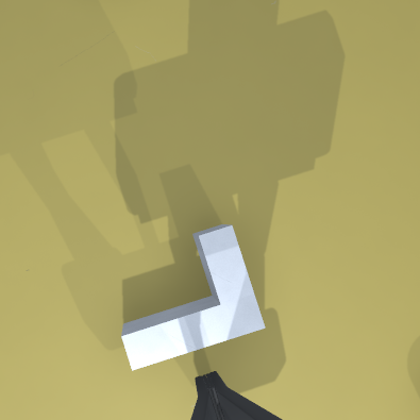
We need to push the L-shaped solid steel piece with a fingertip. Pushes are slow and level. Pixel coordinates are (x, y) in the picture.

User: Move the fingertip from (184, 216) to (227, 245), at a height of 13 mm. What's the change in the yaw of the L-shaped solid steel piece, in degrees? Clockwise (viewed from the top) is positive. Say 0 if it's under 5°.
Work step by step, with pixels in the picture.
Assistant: In the picture, it goes mostly right.
The center of mass is at (201, 304).
The push's line passes above the center of mass.
Pushing right, above the center of mass, turns it clockwise.
Answer: 24
